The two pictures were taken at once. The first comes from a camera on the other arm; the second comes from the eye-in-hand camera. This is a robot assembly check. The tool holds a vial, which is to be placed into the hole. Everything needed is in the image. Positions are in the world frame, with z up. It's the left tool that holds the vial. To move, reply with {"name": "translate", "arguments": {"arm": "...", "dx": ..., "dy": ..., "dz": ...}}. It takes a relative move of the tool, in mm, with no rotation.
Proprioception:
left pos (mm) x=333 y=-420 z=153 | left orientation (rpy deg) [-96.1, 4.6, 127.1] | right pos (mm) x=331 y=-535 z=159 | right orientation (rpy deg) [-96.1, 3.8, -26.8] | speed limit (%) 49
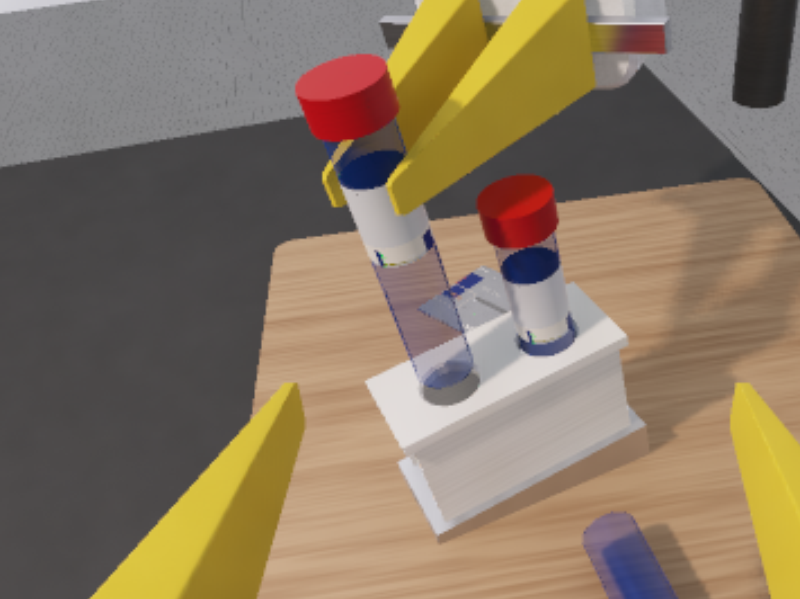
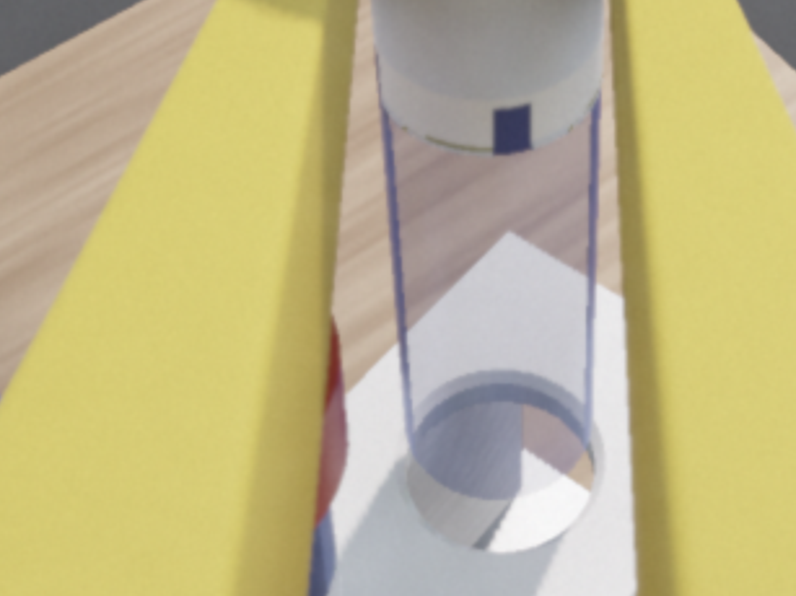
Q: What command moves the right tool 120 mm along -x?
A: {"name": "translate", "arguments": {"arm": "right", "dx": -120, "dy": 0, "dz": 0}}
